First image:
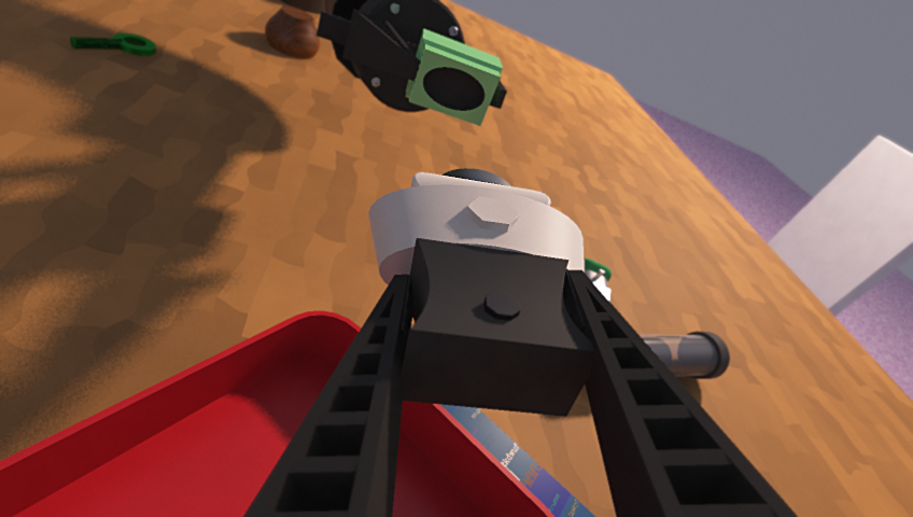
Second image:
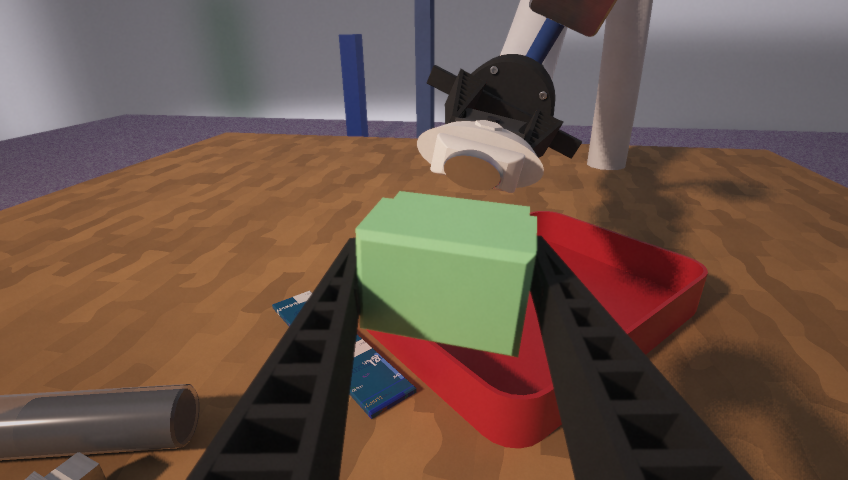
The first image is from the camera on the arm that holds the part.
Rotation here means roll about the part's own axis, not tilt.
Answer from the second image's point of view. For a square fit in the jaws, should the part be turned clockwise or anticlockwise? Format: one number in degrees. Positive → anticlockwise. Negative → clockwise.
-13
